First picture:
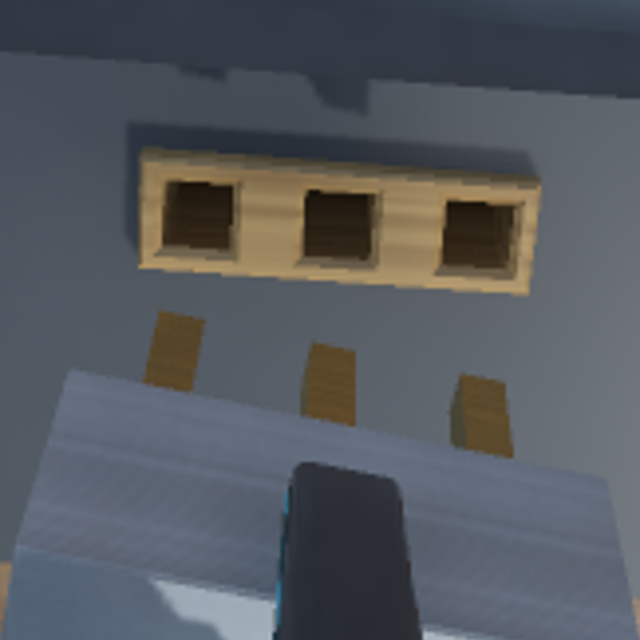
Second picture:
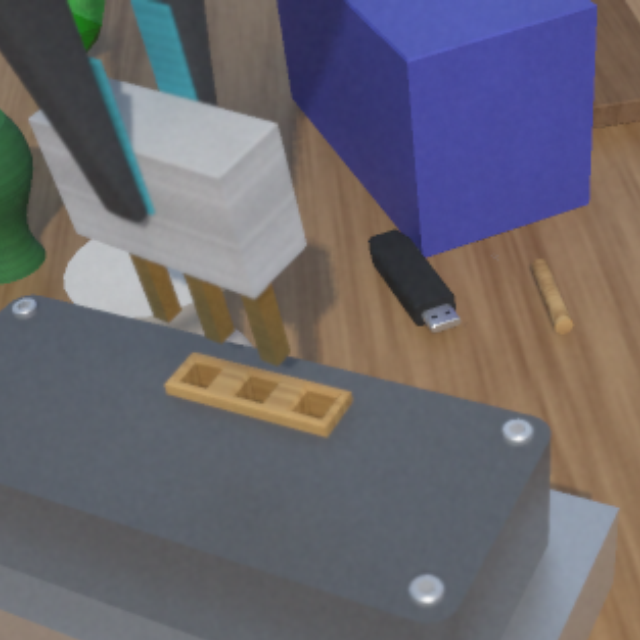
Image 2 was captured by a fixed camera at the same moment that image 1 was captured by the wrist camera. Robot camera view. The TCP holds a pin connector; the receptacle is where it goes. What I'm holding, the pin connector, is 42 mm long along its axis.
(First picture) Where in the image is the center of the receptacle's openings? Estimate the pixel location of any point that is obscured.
(338, 227)

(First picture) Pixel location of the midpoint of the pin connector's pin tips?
(329, 366)

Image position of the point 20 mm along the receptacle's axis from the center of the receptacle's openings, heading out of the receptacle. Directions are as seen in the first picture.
(337, 310)

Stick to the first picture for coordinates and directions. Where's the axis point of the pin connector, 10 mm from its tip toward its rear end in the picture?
(326, 429)

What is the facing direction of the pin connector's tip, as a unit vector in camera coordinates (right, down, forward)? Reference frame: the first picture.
[-0.01, -0.51, 0.86]

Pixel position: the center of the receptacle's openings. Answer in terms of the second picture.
(255, 386)

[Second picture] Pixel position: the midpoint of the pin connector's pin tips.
(220, 334)

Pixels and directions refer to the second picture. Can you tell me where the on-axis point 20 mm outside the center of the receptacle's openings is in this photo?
(236, 297)

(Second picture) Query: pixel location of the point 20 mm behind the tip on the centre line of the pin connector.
(188, 241)

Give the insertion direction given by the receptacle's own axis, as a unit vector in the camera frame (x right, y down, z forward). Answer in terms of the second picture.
[0.12, 0.69, 0.71]

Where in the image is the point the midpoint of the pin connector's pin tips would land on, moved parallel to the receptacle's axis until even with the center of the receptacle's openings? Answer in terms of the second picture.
(237, 407)

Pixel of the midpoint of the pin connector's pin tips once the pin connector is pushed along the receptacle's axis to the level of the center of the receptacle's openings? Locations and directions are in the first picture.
(330, 293)

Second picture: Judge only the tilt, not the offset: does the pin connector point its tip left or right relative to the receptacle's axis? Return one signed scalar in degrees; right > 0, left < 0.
+4

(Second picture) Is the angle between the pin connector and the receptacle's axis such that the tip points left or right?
right

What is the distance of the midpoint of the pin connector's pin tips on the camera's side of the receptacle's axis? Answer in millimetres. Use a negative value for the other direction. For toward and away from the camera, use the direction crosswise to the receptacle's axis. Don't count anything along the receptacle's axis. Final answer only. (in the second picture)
+4.5

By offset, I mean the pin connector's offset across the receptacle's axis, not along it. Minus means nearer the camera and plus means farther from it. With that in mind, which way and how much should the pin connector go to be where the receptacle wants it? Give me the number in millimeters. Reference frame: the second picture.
+4.5 mm

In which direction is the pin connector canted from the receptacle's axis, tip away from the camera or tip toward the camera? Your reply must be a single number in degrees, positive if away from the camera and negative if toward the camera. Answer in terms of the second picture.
+4

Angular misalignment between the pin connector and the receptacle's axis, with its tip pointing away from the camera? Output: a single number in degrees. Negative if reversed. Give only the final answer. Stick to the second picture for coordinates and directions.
+4

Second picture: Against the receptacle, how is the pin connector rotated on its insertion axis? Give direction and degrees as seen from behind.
Clockwise 9°

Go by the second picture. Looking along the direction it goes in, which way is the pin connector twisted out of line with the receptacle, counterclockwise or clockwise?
It's twisted 9° clockwise out of line.

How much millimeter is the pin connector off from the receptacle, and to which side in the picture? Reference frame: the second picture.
4.0 mm to the left

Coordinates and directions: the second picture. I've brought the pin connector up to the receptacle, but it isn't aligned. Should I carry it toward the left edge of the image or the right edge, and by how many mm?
The right edge, 4.0 mm
